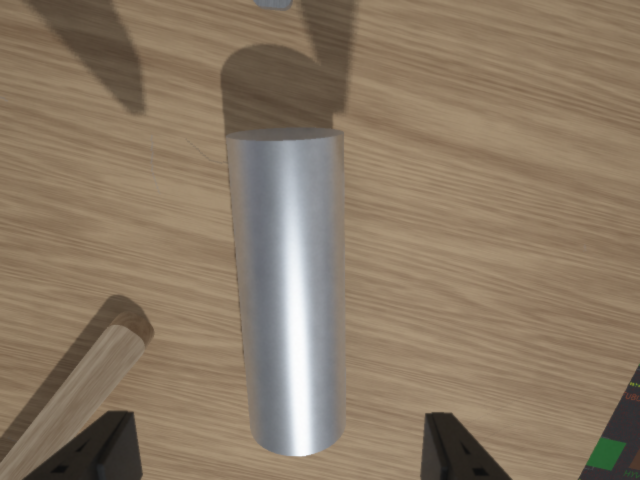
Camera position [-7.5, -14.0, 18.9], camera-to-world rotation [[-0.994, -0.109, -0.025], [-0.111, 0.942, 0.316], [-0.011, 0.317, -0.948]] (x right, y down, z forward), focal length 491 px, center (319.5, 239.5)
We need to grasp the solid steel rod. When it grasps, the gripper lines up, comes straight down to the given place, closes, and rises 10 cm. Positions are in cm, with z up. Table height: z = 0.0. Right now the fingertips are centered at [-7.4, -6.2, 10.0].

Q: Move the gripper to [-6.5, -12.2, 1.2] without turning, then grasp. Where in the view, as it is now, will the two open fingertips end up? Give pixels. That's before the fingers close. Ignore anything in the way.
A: [202, 126] and [380, 126]

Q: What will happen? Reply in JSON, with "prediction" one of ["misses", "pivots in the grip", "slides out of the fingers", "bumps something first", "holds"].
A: {"prediction": "pivots in the grip"}

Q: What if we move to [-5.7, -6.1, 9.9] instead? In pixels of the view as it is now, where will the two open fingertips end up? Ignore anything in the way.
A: [64, 437] and [346, 439]

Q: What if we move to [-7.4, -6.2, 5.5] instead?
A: [191, 339] and [394, 340]

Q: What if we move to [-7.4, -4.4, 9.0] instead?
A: [153, 470] and [402, 472]

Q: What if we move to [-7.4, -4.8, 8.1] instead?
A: [164, 433] and [399, 435]
